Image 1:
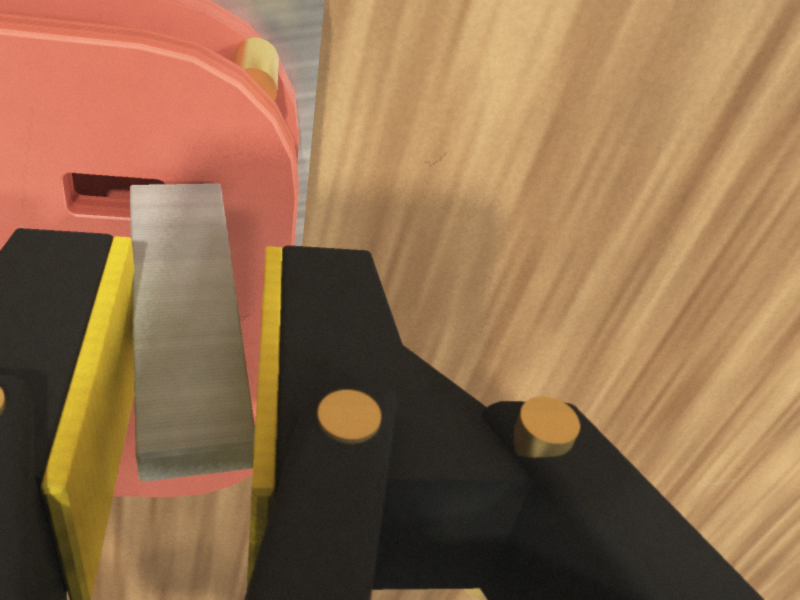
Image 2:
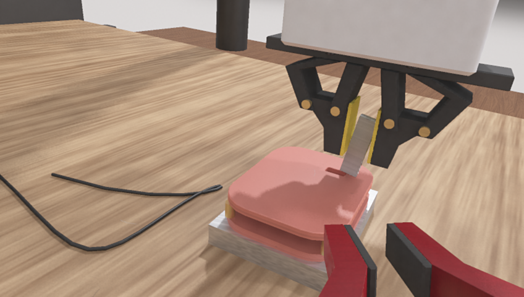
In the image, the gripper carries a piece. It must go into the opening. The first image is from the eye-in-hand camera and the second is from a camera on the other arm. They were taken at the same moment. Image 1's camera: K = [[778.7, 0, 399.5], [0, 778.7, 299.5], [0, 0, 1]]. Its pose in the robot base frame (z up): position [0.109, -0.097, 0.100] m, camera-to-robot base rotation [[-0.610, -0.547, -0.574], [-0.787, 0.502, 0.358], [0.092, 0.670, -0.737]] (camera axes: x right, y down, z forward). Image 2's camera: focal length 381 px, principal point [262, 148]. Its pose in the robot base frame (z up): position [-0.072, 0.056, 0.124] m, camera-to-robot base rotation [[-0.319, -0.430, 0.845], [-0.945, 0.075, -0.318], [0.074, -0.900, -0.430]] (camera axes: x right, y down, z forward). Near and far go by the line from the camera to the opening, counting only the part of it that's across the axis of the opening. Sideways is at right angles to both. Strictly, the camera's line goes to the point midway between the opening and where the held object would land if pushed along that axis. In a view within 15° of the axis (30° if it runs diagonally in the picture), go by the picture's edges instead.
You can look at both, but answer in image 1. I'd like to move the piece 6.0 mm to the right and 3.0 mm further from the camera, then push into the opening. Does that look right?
No. That move goes the wrong way. Tilt the piece's tail end 10° to the left and 2° nearer to the camera, pivoting on its tip. Shift the piece 6.0 mm to the left and 3.0 mm further from the camera. Then slide it straight in.

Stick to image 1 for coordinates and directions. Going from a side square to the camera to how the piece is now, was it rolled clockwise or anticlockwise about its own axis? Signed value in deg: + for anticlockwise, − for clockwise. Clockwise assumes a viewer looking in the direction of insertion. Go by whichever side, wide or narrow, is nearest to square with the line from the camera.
-2
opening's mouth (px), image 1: [115, 198]
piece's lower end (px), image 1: [176, 196]
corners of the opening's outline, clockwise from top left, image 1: [61, 173], [165, 181], [167, 221], [67, 214]
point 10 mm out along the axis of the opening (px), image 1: [98, 255]
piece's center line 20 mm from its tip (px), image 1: [187, 334]
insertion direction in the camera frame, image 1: [-0.09, -0.67, 0.74]
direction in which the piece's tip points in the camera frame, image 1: [-0.24, -0.73, 0.65]
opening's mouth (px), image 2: [335, 171]
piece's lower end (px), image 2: [348, 172]
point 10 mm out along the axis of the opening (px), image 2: [338, 155]
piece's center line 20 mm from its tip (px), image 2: [360, 141]
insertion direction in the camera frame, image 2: [-0.07, 0.90, 0.43]
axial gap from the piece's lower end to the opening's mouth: 1.0 mm
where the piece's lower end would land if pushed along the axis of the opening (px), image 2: [348, 173]
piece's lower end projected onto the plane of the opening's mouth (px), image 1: [177, 191]
